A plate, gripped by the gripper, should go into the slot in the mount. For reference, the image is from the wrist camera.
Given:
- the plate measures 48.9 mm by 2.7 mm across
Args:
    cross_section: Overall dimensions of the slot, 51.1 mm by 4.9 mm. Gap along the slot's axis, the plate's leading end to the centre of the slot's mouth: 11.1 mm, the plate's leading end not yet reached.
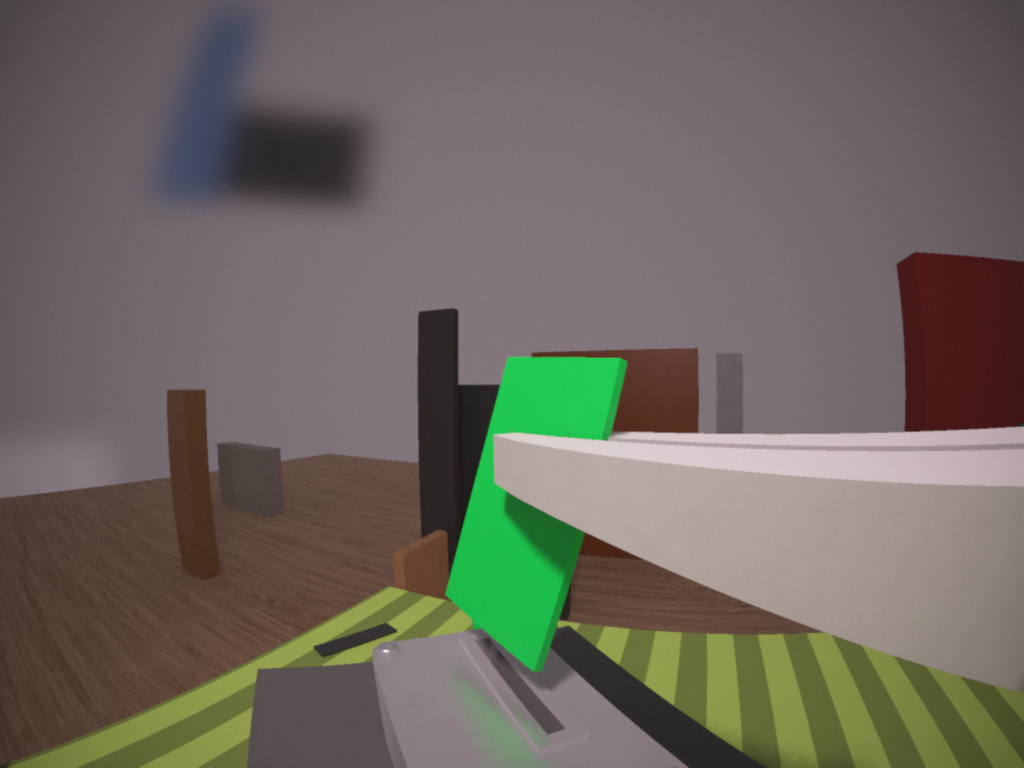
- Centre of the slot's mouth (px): (513, 679)
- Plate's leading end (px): (487, 629)
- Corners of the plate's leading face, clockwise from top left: (445, 595), (452, 595), (541, 671), (533, 672)
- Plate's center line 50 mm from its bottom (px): (531, 468)
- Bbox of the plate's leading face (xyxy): [445, 595, 541, 672]
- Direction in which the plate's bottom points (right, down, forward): [-0.25, 0.96, -0.11]
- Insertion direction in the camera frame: [0.00, 1.00, -0.01]
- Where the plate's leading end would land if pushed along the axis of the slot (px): (487, 660)
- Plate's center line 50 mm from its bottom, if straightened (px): (483, 464)
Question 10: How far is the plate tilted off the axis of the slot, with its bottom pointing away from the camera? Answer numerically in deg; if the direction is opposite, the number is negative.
-5
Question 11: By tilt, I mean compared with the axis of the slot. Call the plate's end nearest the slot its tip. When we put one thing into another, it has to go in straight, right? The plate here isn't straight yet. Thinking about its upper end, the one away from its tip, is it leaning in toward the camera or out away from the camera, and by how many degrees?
Out away from the camera, 5 degrees.
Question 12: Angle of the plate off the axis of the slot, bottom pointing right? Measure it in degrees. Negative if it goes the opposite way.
-15
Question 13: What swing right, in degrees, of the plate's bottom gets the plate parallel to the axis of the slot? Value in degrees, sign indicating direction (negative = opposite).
15
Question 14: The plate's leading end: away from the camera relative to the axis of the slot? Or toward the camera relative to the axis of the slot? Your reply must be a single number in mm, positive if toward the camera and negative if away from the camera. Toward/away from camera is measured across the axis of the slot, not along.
-10.6
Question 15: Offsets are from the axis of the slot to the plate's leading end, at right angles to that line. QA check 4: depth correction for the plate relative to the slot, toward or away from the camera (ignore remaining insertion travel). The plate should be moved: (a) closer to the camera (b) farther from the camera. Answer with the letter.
a
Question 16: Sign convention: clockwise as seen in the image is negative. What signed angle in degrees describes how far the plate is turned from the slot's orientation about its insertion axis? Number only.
11
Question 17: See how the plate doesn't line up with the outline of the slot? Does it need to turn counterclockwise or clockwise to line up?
clockwise
